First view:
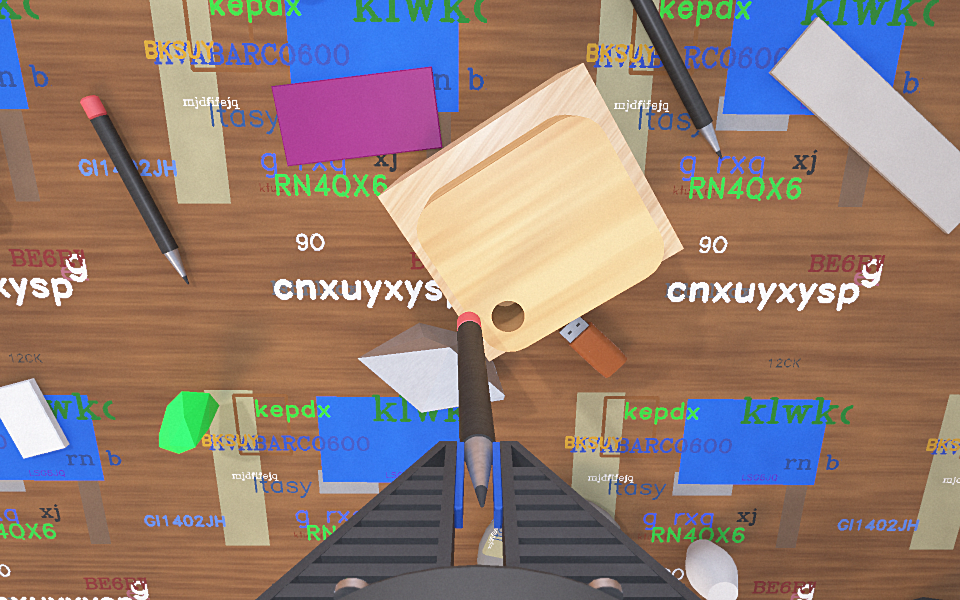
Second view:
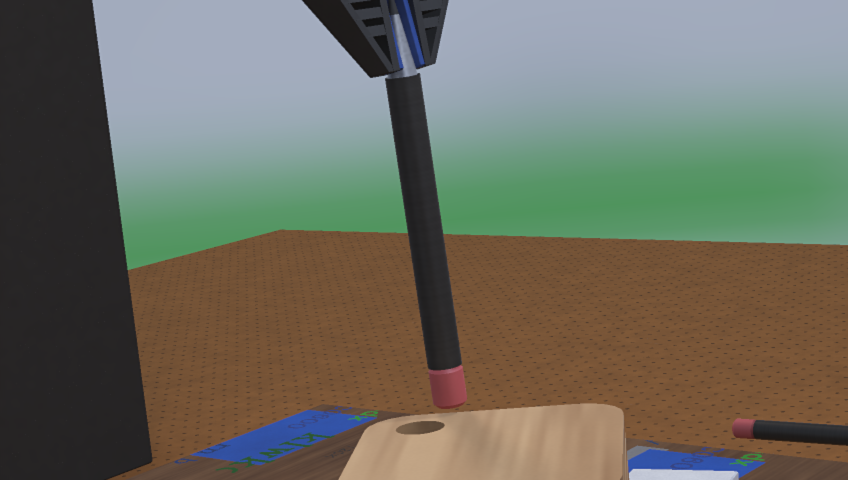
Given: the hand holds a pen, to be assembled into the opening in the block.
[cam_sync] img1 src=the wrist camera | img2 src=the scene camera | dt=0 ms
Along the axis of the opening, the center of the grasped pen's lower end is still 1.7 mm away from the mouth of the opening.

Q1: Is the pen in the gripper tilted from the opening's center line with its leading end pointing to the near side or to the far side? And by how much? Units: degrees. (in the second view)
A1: far side, 1°
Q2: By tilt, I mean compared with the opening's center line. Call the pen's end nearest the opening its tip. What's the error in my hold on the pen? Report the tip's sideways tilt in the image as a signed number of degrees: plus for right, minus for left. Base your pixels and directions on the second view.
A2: 2°
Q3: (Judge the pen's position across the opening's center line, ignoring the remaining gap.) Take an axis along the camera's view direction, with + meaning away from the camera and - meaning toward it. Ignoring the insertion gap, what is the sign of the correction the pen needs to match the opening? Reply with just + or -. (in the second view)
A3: -
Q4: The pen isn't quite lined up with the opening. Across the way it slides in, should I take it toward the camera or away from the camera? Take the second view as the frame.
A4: toward
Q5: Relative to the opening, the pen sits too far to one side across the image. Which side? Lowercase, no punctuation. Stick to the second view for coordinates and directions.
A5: right
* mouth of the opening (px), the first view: (508, 316)
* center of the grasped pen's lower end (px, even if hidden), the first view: (468, 321)
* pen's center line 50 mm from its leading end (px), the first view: (473, 387)
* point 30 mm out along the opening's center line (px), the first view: (512, 348)
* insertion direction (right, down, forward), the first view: [0.00, -0.30, 0.96]
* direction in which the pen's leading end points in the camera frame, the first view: [-0.04, -0.32, 0.95]
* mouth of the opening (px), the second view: (420, 427)
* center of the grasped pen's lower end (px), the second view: (450, 405)
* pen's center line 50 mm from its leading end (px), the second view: (421, 204)
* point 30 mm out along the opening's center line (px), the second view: (407, 304)
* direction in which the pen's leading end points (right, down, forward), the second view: [0.14, 0.97, 0.18]
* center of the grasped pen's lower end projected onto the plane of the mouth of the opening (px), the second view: (451, 411)
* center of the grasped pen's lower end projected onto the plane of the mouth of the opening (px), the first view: (468, 320)
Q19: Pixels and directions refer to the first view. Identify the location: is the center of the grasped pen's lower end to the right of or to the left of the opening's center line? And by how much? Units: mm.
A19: left, 14.0 mm
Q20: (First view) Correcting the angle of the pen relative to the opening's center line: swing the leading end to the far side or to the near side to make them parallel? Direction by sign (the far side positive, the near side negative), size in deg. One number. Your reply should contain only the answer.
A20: 1
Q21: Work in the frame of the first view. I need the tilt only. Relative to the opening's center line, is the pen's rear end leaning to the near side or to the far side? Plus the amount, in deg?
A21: far side, 1°
